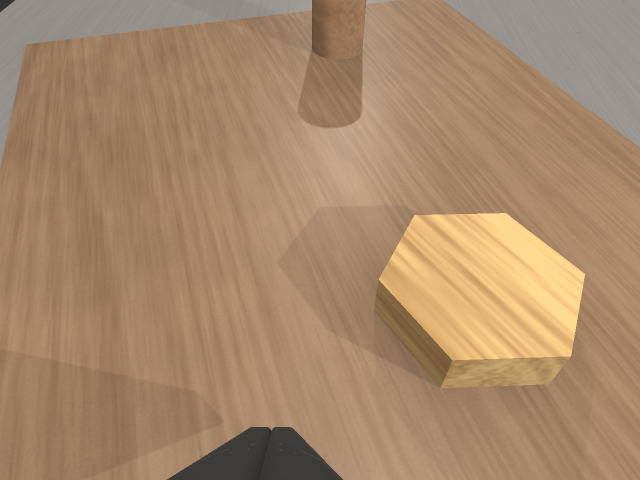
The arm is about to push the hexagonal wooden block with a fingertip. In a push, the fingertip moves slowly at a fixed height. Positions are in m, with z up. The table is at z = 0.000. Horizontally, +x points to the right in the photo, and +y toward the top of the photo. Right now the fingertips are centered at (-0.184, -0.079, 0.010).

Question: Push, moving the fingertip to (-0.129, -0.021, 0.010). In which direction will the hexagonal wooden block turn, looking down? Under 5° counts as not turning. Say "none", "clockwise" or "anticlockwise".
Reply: clockwise
